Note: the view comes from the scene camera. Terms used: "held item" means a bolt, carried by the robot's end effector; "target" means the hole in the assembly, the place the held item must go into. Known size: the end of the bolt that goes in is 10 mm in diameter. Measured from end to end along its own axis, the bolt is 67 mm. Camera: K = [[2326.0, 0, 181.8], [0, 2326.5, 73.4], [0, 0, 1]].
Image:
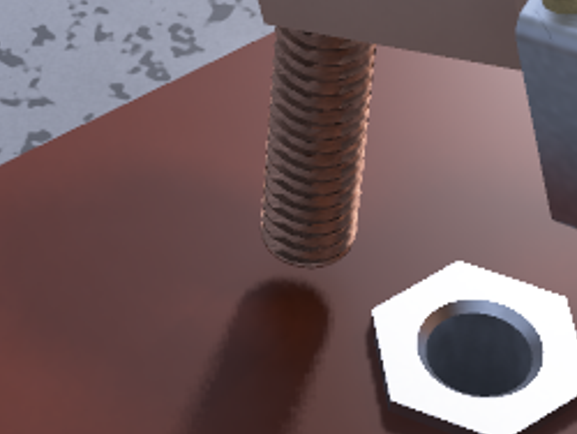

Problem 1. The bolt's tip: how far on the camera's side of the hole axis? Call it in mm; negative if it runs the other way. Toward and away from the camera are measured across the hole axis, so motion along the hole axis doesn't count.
-9.2
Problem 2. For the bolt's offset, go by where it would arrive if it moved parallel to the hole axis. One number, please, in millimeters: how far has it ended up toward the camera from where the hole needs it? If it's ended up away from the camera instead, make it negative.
-9.2 mm
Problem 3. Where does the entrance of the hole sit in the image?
[480, 347]
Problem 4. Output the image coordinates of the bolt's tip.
[307, 235]
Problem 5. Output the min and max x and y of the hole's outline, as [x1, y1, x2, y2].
[426, 306, 533, 390]
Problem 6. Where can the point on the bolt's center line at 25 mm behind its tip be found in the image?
[323, 61]
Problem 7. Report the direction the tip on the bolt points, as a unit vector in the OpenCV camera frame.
[-0.02, 0.72, 0.70]
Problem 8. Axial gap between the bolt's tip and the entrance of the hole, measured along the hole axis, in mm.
2.9 mm
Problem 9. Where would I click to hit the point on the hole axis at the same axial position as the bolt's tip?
[483, 329]
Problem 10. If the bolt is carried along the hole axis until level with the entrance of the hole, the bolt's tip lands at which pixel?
[305, 254]
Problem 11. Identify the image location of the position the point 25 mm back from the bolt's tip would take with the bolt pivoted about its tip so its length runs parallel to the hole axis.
[323, 61]
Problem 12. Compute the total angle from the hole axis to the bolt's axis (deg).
0°
